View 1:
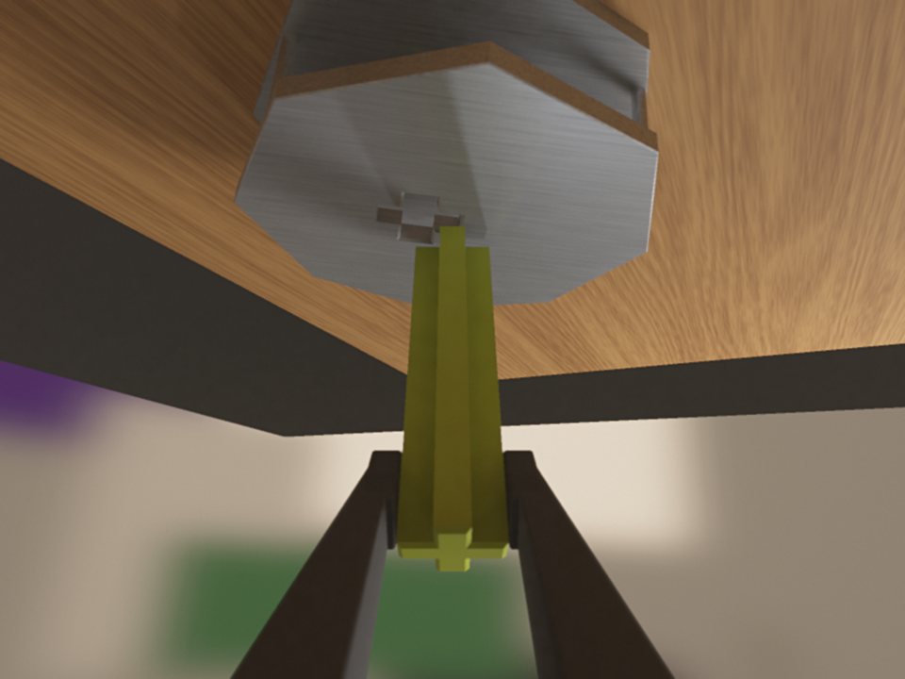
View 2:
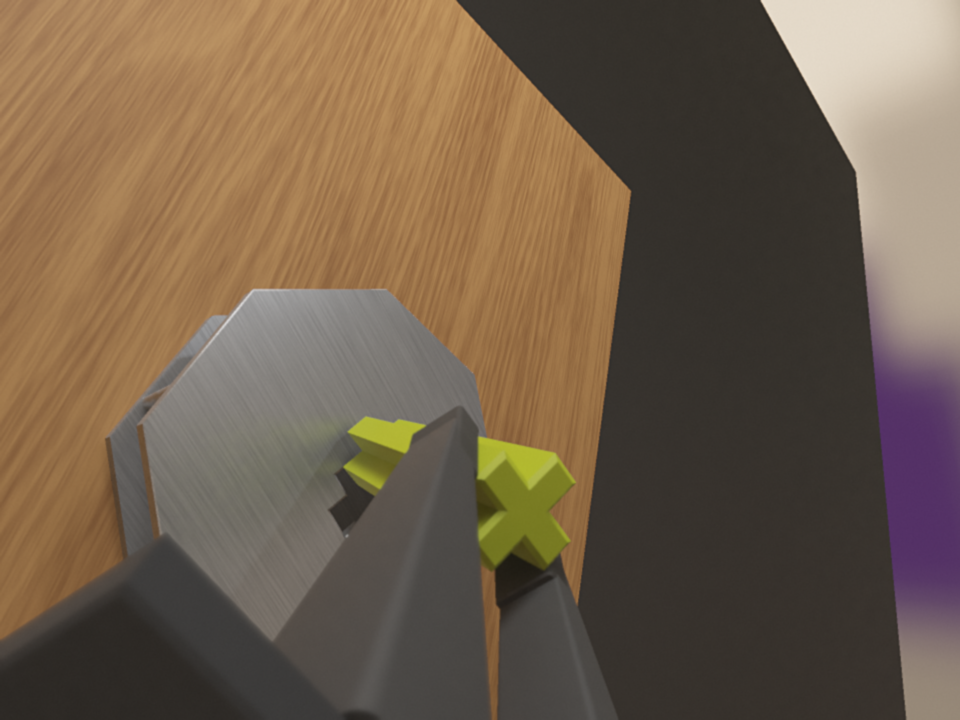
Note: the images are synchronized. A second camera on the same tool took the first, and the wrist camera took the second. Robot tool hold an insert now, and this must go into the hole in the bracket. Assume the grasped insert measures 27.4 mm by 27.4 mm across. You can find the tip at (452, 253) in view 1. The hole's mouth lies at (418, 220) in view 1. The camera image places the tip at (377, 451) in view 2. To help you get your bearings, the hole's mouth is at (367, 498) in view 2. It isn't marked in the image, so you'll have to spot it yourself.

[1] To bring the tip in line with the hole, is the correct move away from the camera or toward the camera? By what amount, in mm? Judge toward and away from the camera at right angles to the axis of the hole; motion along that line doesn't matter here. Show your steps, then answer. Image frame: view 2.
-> View 2: tip at (377, 451), hole at (367, 498)
View 1: tip at (452, 253), hole at (418, 220)
Let g be the gap along the axis, d the offset away from view 2's camera, and s the offset downward in view 2
s ≈ -17.5 mm
In view 2 it looks 3.9 mm out along the axis: 0.55 g + 0.84 d + 0.06 s = 3.9
In view 1 it looks 11.0 mm out along the axis: 0.85 g + 0.45 d - 0.28 s = 11.0
Solving: g = 6.2 mm, d = 1.8 mm
=> 1.8 mm toward
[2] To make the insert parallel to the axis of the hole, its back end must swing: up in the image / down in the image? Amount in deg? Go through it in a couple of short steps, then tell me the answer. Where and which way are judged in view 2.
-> Tip at (377, 451)
50 mm back along its center line: (423, 469)
If it were straight, that would be at (464, 438)
The difference has a component of 27.9 px down in the image
At about 3.19 px/mm, that's 27.9 / 3.19 = 8.7 mm
Its back end leans asin(8.7 / 50) = 10° that way, so its tip points up in the image
=> 10° up
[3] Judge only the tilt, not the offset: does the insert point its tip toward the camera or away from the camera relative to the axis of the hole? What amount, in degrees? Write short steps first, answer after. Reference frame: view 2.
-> Tip at (377, 451)
50 mm back along its center line: (423, 469)
If it were straight, that would be at (464, 438)
The difference has a component of 37.2 px toward the camera
At about 2.41 px/mm, that's 37.2 / 2.41 = 15.4 mm
Its back end leans asin(15.4 / 50) = 18° that way, so its tip points away from the camera
=> 18° away
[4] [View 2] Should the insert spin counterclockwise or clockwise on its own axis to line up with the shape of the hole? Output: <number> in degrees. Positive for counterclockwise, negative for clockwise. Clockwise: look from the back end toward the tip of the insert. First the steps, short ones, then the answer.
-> Across its tip, its midline runs from (352, 473) to (402, 429)
Matched to the hole, that would run from (349, 469) to (404, 433)
So it's rolled about 8° counterclockwise
=> -8
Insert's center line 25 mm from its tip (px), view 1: (452, 300)
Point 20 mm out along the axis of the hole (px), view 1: (414, 269)
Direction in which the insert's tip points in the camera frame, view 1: [0.00, -0.76, 0.65]
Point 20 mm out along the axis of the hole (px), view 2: (398, 497)
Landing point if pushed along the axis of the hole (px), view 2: (368, 452)
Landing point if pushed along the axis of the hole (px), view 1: (453, 239)
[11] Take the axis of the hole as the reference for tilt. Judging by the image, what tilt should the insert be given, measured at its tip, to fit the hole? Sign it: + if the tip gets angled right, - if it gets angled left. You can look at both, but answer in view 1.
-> 2°
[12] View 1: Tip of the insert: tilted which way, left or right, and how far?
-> 2° to the left
